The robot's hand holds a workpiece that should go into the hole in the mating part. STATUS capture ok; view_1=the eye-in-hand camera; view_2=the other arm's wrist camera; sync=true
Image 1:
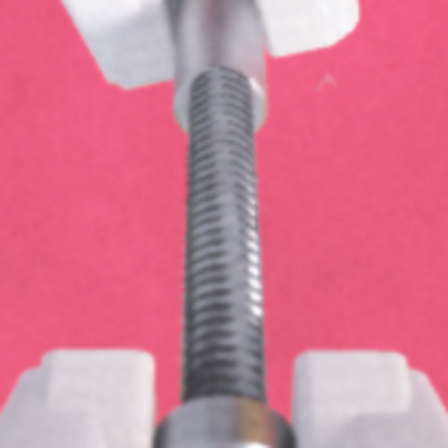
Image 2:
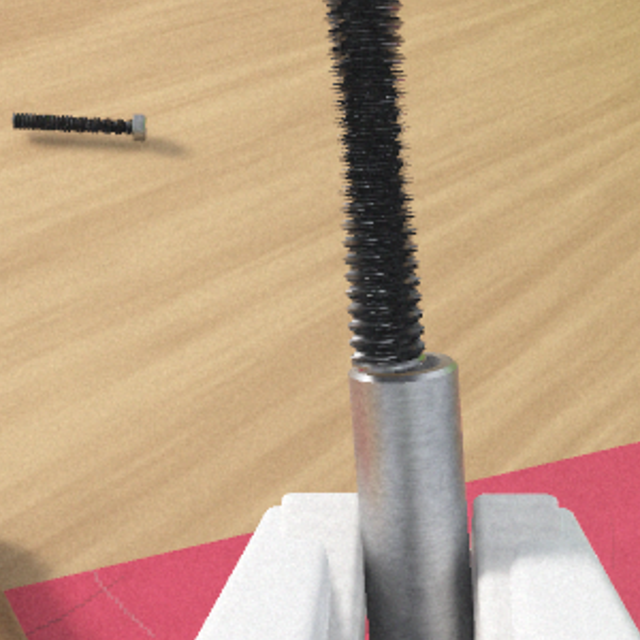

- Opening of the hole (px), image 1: (220, 111)
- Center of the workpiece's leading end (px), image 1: (220, 89)
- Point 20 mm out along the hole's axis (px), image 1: (221, 266)
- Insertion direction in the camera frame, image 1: [0.01, -0.55, 0.84]
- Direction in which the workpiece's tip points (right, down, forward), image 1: [0.01, -0.55, 0.84]
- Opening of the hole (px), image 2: (402, 363)
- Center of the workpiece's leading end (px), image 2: (388, 363)
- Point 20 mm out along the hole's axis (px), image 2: (384, 111)
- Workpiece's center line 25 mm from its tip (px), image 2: (364, 31)
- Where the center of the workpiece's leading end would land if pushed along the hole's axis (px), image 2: (389, 373)
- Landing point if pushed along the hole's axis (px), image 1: (220, 84)
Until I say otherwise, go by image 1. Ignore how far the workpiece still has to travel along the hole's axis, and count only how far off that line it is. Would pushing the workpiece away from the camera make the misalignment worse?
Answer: No
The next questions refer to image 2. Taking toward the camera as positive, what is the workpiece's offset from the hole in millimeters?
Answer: 3 mm
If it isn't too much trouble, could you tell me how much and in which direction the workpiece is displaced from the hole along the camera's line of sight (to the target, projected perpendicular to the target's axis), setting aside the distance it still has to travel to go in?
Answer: 3 mm toward the camera
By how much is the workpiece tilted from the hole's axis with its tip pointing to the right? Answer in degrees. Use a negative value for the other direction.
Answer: 0
